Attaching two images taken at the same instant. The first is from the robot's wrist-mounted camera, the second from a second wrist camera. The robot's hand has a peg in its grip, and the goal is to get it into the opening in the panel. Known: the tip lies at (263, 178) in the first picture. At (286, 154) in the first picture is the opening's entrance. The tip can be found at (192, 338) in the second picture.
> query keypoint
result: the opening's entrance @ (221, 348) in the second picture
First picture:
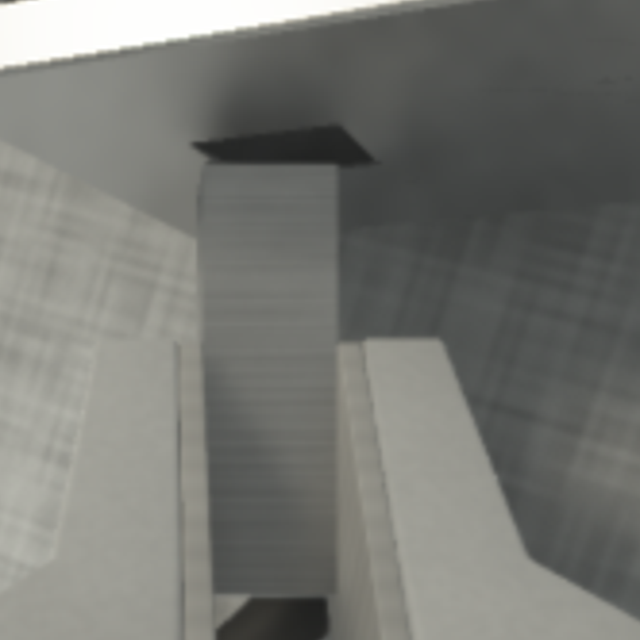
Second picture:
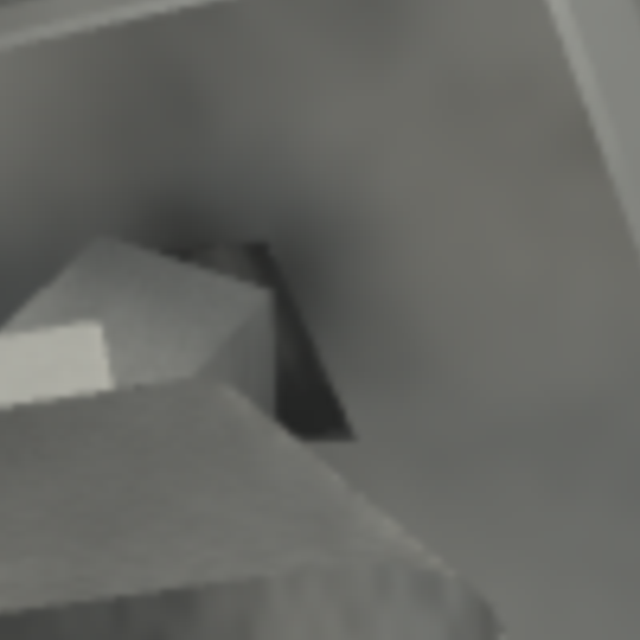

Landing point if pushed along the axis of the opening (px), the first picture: (263, 156)
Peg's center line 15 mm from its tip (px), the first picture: (263, 406)

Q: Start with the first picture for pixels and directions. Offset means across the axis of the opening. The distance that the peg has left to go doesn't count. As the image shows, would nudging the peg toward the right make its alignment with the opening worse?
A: No

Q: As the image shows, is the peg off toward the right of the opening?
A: No
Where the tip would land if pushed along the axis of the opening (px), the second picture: (211, 318)
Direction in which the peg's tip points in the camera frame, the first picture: [0.00, -1.00, 0.01]
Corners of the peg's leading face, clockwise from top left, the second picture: (103, 231), (275, 288), (280, 443), (118, 382)
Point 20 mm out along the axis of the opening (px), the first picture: (287, 460)
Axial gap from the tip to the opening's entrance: 1.5 mm

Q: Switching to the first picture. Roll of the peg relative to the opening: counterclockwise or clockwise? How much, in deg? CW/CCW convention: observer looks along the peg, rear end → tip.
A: 24° clockwise

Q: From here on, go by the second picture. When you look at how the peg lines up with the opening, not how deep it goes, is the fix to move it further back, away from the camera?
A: Yes
